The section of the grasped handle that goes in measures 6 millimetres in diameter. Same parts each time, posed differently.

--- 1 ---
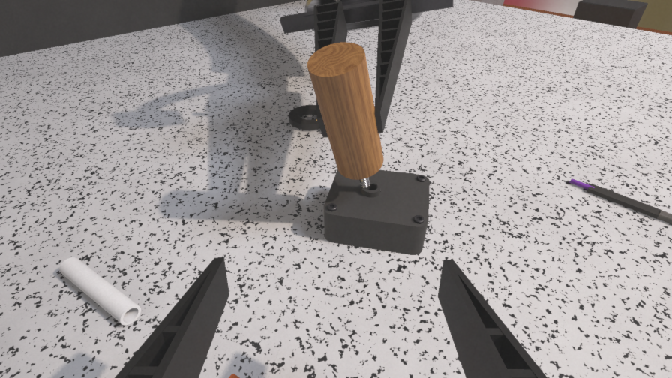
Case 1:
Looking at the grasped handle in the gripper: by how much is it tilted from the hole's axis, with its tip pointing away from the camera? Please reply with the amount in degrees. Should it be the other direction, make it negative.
+13
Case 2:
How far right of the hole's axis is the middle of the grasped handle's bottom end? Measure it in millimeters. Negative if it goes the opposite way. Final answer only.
-4
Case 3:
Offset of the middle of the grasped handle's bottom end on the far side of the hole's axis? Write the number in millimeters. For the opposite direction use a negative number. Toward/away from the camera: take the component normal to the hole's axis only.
0

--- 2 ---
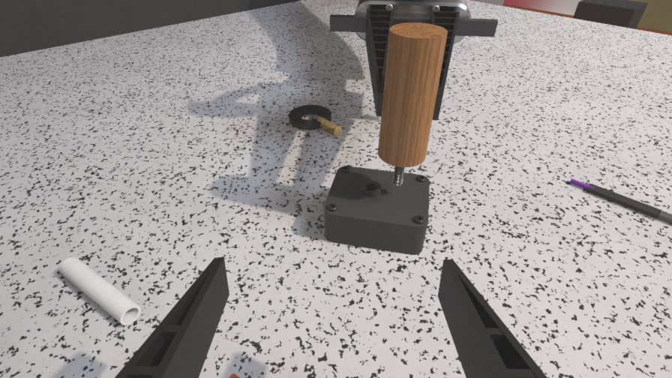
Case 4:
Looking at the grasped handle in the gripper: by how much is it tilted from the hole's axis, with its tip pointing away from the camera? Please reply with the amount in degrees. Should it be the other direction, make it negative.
0
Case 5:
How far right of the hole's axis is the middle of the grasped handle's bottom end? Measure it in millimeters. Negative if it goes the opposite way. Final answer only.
+16
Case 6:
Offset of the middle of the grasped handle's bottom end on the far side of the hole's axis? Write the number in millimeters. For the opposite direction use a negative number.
-1

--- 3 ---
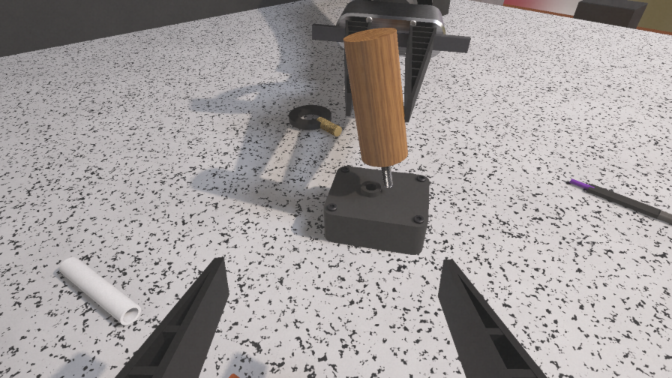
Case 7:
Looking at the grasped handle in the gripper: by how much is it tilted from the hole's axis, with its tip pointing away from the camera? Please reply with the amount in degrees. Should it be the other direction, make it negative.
-4
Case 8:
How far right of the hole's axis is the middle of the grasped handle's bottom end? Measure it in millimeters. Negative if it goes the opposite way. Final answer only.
+10
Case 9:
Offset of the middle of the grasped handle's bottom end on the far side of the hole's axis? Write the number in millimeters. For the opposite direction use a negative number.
0

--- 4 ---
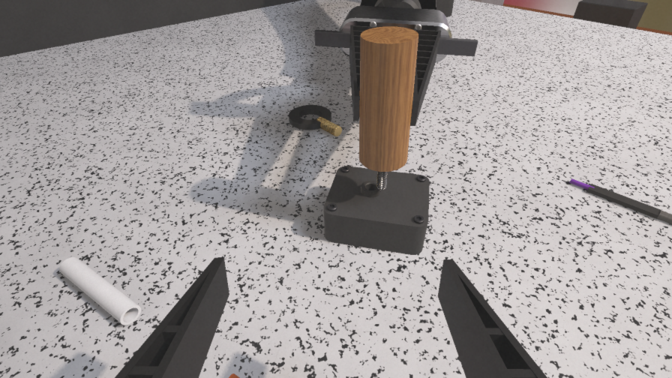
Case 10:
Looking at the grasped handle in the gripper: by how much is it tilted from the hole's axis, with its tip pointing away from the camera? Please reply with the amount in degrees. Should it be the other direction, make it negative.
+1
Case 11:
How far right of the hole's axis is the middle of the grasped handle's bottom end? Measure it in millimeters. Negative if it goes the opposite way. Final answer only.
+6
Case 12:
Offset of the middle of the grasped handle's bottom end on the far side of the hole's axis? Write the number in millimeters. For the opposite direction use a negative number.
-5
